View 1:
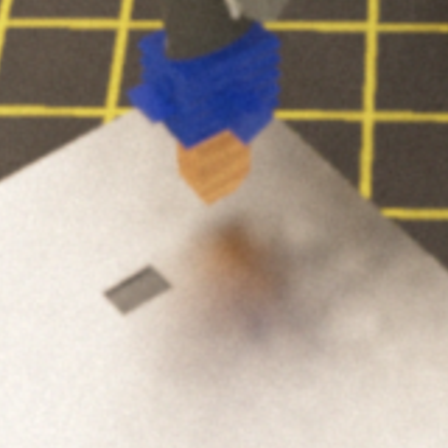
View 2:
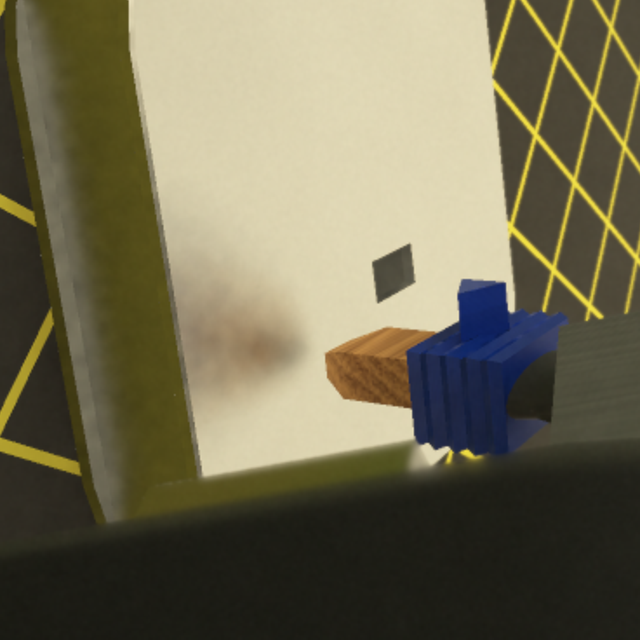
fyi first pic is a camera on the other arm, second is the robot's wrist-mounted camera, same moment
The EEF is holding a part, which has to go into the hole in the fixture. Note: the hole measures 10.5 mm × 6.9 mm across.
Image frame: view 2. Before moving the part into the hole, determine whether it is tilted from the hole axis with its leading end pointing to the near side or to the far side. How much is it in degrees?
Far side, 2°
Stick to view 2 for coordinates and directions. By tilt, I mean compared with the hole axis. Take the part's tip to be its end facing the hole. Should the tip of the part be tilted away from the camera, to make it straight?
No
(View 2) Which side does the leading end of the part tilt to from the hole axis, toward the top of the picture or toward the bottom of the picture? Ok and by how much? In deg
Up, 1°
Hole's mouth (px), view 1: (137, 289)
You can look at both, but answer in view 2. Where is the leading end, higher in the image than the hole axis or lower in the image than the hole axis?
Lower
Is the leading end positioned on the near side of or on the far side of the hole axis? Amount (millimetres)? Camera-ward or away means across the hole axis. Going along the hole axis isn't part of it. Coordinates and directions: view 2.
Near side, 17.0 mm
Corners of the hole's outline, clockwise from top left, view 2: (371, 261), (410, 242), (415, 282), (377, 304)
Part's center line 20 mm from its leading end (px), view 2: (456, 372)
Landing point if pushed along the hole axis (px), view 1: (216, 212)
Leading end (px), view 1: (214, 193)
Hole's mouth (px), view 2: (394, 272)
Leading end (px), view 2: (339, 358)
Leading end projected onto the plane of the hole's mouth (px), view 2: (313, 356)
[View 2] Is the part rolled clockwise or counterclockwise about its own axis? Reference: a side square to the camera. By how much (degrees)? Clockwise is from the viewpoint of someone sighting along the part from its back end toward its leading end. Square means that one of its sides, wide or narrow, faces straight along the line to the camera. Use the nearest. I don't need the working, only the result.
Counterclockwise, 25°
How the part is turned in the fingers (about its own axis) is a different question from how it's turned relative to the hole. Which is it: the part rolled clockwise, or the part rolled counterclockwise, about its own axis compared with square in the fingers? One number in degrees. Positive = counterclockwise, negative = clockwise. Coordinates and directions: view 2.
-27
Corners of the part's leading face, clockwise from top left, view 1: (195, 193), (222, 180), (234, 192), (207, 206)
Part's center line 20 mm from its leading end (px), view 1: (211, 101)
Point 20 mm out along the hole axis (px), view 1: (124, 205)
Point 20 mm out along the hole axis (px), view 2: (502, 278)
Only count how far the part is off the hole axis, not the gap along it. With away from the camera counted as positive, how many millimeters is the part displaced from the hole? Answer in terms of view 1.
15.5 mm
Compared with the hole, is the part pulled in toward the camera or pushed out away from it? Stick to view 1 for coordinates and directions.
Pushed out
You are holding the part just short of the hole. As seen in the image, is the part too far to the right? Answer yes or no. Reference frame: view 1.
Yes
